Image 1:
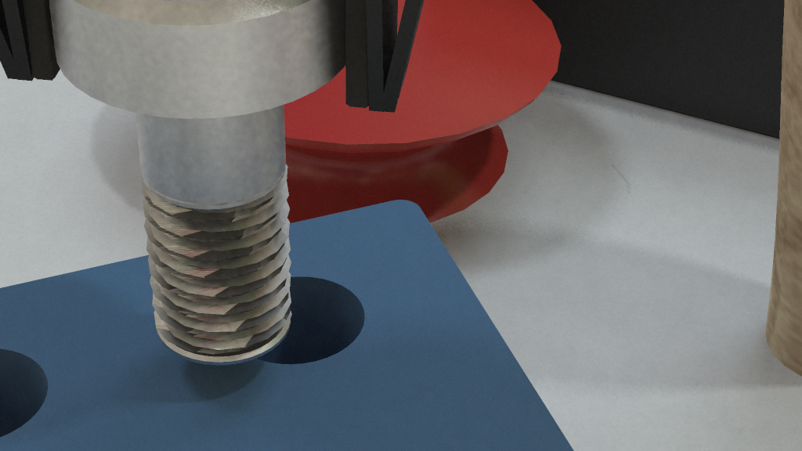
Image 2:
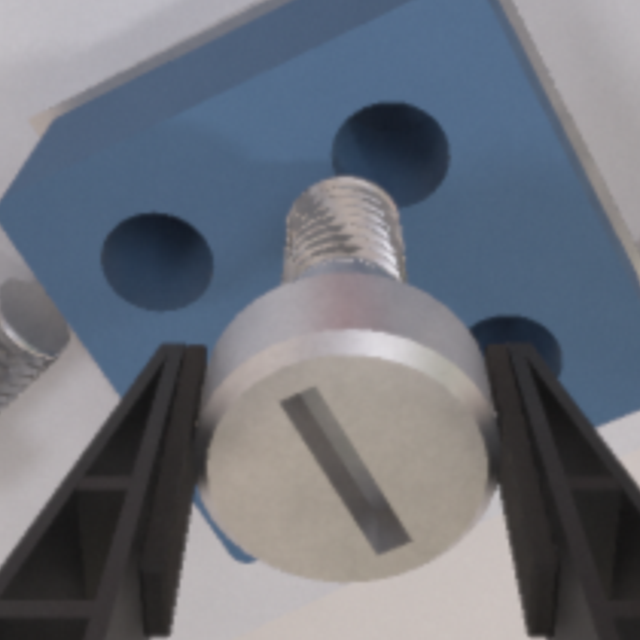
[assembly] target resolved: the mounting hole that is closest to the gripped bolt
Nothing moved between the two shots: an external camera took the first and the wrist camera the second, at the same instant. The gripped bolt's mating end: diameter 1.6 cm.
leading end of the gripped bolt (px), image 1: (223, 324)
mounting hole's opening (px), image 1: (295, 319)
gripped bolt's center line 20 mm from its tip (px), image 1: (214, 180)
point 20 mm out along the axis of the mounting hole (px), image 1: (284, 181)
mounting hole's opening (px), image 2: (390, 156)
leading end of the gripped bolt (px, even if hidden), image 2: (343, 225)
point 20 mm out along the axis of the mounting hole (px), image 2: (392, 228)
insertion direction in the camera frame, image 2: [0.04, -0.34, 0.94]
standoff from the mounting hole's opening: 0.5 cm
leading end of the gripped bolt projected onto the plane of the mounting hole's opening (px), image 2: (344, 207)
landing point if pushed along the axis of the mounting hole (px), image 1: (227, 358)
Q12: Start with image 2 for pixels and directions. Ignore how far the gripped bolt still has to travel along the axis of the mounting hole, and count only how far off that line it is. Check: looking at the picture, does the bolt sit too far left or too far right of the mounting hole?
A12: Too far left
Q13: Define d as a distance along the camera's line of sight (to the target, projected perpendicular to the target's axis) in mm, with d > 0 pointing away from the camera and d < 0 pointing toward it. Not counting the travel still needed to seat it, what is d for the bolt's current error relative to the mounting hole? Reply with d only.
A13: 8
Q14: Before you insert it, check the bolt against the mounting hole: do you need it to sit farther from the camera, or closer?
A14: Closer
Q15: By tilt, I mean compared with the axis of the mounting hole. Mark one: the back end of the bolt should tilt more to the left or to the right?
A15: left
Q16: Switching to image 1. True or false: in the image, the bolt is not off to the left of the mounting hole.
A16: False
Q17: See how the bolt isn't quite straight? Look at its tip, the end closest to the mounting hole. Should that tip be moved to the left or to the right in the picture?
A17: Right
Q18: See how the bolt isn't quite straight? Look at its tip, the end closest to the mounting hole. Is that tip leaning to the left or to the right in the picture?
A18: Left
